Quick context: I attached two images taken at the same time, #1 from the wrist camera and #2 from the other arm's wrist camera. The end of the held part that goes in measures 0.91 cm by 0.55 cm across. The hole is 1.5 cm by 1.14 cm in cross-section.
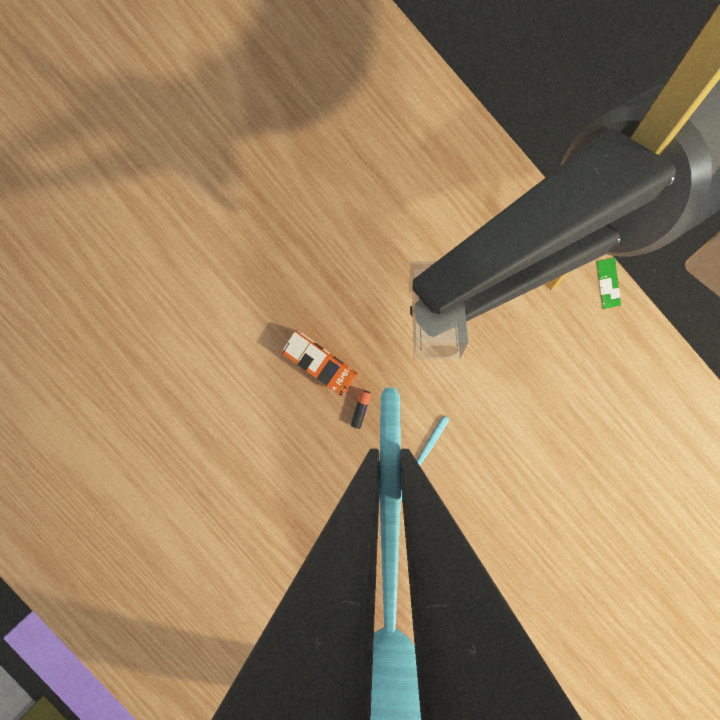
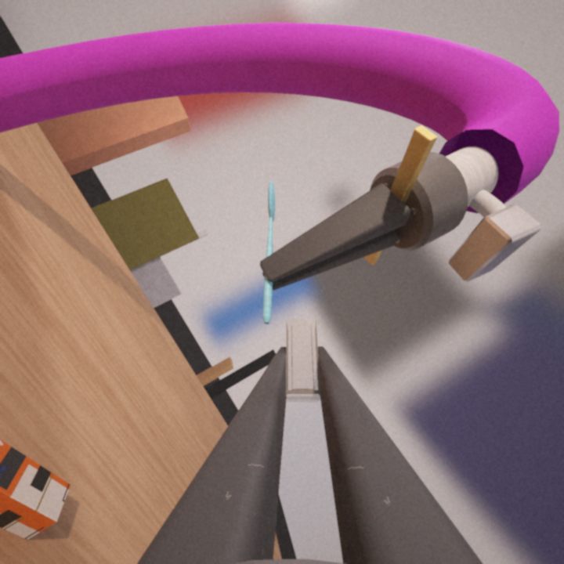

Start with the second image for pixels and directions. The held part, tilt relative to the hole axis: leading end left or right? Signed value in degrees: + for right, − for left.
0.0
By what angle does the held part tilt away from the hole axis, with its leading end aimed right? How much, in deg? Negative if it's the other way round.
0.0
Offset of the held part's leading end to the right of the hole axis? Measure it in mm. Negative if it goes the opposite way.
-21
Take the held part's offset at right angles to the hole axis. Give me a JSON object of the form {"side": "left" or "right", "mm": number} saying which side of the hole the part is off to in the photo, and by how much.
{"side": "left", "mm": 21}
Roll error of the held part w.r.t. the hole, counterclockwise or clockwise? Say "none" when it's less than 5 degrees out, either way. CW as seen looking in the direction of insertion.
none
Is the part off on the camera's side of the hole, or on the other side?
the other side
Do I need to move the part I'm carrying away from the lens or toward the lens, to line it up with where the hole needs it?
I need to move it toward the lens.
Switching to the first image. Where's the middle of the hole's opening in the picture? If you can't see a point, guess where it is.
[439, 351]
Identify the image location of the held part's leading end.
[390, 388]
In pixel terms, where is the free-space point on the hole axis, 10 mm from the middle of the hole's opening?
[440, 374]
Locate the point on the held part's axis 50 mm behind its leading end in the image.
[390, 503]
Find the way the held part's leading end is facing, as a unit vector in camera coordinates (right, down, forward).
[0.04, -0.92, 0.38]
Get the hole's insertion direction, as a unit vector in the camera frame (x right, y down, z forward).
[0.04, -0.92, 0.38]
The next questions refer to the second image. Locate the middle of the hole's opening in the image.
[301, 324]
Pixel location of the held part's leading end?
[266, 323]
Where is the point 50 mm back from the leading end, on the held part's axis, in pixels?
[269, 260]
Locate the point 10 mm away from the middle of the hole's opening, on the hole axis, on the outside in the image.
[300, 308]
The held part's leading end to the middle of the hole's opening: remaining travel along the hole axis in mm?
8 mm
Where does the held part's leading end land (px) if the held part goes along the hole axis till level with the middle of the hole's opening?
[266, 335]
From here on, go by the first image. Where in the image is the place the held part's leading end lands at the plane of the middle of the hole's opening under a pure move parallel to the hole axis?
[390, 372]
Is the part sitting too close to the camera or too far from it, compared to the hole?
Too far
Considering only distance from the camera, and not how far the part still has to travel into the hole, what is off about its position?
It is too far from the camera
